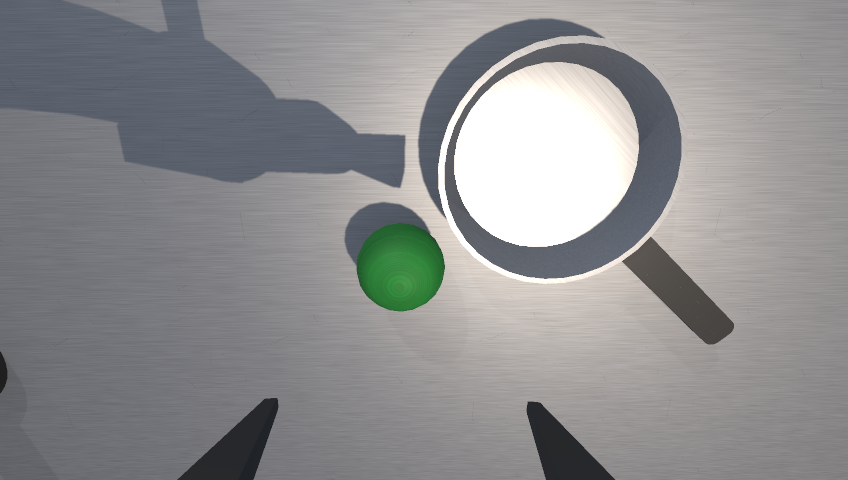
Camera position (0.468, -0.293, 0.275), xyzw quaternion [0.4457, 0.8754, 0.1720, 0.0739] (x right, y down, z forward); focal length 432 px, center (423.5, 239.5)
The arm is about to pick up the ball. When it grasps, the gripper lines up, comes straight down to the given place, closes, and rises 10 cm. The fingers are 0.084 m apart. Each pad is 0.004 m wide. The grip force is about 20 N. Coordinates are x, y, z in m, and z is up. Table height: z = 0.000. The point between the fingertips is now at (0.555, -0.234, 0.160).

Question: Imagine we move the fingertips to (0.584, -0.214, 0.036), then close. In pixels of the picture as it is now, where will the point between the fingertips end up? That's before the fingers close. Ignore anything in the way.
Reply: (407, 307)

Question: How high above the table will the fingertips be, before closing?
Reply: 0.036 m

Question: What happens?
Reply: A finger catches its edge, and pushes it aside.

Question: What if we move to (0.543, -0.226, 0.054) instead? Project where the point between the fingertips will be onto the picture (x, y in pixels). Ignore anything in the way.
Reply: (431, 260)

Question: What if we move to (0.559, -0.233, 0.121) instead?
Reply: (401, 343)

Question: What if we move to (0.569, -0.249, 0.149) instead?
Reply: (349, 387)

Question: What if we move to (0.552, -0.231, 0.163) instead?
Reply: (416, 410)
